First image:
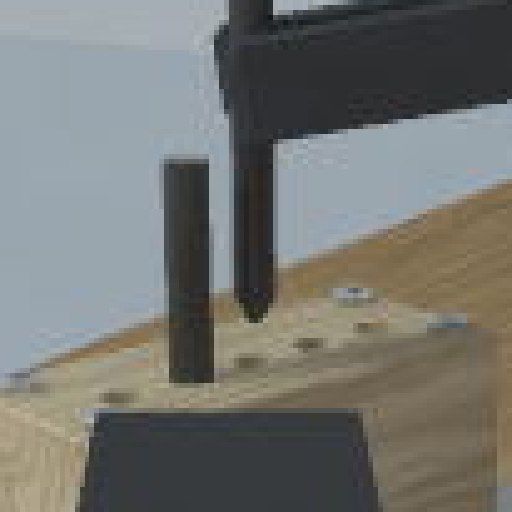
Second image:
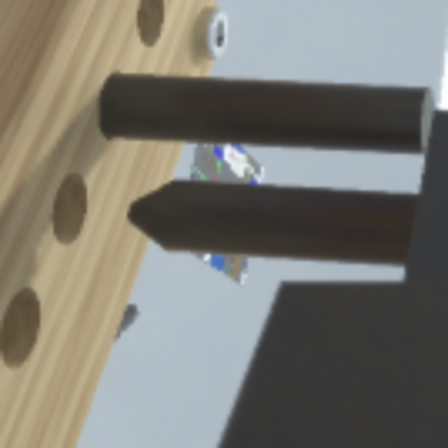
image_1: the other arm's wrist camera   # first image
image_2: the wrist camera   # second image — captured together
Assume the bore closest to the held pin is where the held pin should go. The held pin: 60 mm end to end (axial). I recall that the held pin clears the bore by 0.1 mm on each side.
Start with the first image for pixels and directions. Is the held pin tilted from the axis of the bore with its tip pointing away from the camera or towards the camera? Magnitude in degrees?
0 deg
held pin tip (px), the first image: (255,321)
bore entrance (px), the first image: (255,361)
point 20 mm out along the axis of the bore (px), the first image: (252,228)
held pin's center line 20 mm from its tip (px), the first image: (253,187)
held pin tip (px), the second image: (132,212)
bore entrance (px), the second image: (70,208)
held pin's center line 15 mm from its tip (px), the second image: (290,222)
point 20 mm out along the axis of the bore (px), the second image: (279,221)
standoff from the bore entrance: 6.1 mm
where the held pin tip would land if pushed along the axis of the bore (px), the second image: (70,208)
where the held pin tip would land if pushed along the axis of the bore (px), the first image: (256,361)
